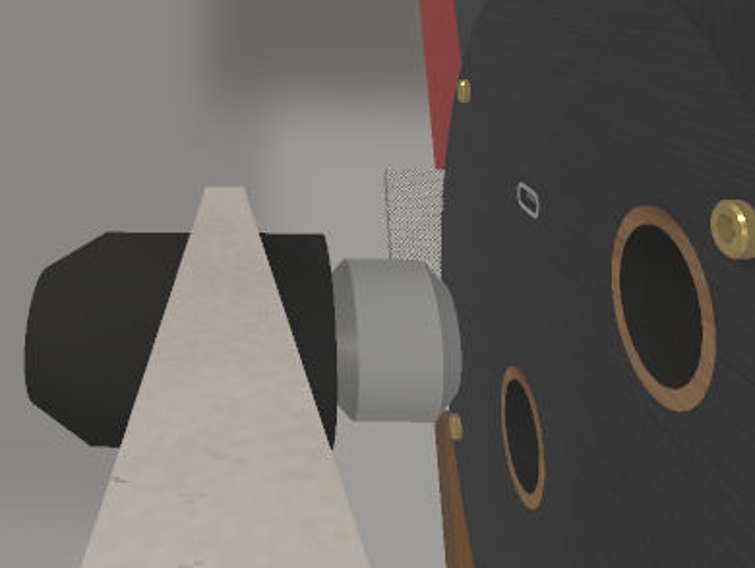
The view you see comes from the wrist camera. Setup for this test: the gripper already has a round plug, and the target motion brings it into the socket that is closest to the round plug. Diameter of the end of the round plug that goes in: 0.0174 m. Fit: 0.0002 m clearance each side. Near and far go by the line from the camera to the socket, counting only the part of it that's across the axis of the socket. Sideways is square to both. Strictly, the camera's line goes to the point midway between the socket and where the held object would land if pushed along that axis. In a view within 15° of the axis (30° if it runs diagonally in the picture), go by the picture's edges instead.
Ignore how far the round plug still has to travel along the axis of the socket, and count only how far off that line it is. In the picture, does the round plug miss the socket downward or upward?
It misses downward in the picture.
